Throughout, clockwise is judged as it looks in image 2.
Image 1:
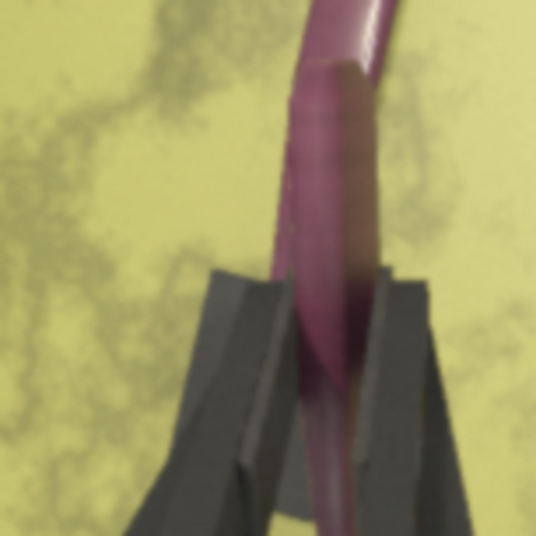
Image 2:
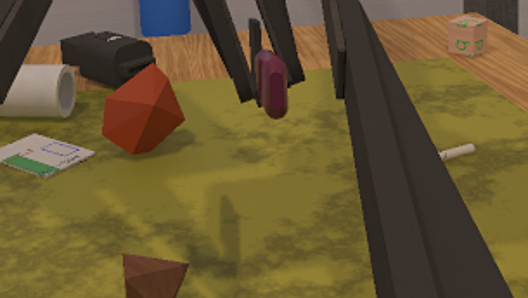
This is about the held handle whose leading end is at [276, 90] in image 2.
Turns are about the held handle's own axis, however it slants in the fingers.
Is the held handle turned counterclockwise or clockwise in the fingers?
Clockwise

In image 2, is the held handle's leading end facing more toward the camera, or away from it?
Toward
